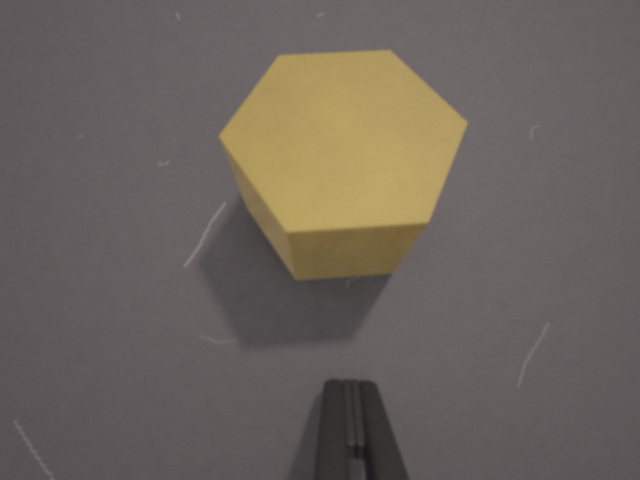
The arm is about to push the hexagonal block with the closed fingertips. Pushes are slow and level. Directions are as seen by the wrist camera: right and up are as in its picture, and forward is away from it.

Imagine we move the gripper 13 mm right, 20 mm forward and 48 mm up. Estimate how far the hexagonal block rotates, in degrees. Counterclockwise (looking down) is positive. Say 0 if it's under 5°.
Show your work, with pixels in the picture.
The push goes from (349, 385) to (381, 228).
In the picture, it goes mostly up.
The center of mass is at (340, 172). Projected to the push's height, it's at (337, 197).
The push's line passes right of the center of mass.
Pushing up, right of the center of mass, turns it counterclockwise.
Answer: 14
